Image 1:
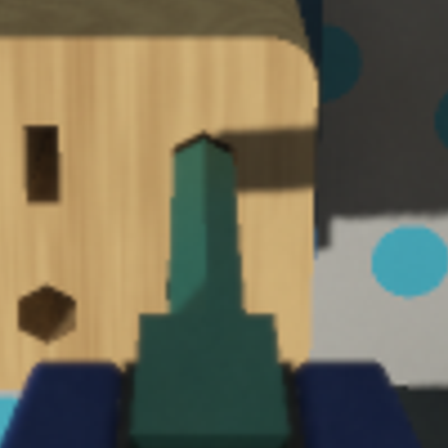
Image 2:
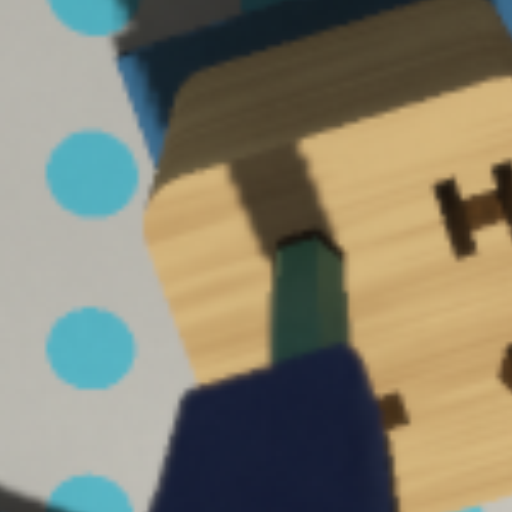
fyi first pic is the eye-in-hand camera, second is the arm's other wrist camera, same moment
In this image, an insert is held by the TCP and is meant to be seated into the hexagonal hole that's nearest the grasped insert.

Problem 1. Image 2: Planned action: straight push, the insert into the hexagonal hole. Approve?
Yes. It's lined up and straight, so slide it straight in.
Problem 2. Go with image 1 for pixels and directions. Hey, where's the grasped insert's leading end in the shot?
[203, 172]
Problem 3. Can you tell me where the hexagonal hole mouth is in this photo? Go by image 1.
[202, 165]
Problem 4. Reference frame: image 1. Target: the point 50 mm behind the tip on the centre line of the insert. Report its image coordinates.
[206, 333]
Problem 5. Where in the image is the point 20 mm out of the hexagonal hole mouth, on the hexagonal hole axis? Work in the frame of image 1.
[203, 218]
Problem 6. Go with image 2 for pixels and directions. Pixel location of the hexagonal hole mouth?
[308, 264]
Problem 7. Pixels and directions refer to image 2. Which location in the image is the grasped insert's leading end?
[307, 274]
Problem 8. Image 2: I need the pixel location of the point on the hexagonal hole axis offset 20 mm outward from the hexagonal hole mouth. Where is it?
[310, 320]
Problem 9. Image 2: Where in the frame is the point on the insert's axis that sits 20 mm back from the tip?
[308, 332]
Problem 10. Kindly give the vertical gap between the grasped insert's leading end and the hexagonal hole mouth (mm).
4 mm
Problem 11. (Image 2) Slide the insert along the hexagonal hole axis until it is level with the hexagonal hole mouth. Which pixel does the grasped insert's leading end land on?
[306, 264]
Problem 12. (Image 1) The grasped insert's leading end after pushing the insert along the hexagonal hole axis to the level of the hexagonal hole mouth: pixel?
[202, 163]
